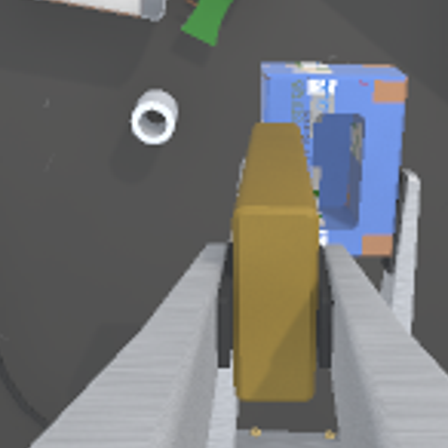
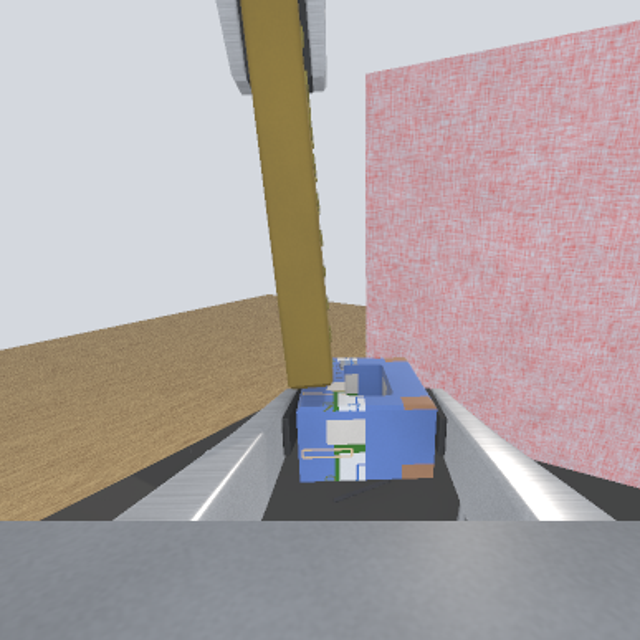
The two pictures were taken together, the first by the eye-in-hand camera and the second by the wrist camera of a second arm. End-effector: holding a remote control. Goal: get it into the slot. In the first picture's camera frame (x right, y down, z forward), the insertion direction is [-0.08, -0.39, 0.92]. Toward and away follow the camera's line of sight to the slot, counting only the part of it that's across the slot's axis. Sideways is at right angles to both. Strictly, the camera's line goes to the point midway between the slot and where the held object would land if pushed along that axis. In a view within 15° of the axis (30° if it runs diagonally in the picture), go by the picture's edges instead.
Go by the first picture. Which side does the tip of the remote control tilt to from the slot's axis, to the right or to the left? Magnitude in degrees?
Right, 2°

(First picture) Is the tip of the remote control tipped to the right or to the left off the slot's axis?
Right

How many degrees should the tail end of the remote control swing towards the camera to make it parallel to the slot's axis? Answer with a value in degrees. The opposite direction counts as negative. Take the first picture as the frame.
-6

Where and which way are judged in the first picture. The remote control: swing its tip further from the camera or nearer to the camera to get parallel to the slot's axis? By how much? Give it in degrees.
Nearer, 6°

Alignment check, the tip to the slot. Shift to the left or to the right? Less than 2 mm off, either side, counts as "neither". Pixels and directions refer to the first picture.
Right

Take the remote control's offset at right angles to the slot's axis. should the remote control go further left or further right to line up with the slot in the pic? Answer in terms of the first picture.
further right

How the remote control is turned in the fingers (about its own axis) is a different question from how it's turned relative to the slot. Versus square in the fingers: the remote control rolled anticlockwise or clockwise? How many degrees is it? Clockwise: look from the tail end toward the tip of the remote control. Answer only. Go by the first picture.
0°
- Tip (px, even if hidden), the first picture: (275, 181)
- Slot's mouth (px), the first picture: (336, 173)
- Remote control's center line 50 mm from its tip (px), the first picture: (275, 214)
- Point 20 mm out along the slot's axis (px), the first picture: (344, 189)
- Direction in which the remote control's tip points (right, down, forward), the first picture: [-0.01, -0.31, 0.95]
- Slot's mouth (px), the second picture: (365, 378)
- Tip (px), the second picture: (312, 376)
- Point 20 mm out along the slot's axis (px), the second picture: (366, 331)
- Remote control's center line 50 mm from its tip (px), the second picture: (299, 248)
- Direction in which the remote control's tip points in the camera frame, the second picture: [0.07, 0.96, 0.26]
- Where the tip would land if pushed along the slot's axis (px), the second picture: (313, 381)
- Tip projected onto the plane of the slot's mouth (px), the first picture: (275, 179)
